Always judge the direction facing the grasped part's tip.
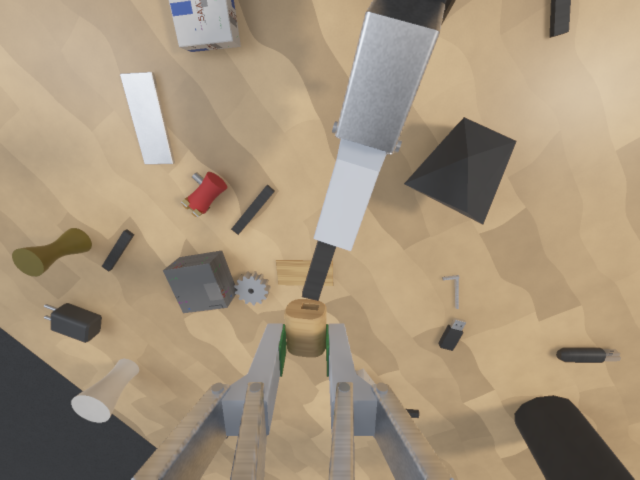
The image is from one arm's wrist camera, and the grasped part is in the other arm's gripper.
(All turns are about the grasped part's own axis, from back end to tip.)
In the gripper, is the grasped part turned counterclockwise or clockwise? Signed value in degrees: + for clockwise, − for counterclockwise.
12.5

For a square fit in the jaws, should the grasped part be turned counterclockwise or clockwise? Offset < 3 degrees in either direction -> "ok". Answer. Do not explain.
Counterclockwise
